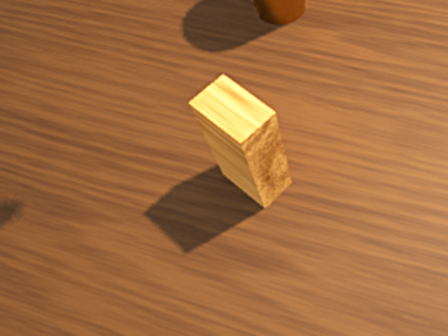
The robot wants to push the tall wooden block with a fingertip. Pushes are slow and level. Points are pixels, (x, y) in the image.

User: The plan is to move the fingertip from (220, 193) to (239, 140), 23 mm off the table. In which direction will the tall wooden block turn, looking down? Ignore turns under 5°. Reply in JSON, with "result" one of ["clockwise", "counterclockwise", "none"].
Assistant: {"result": "clockwise"}
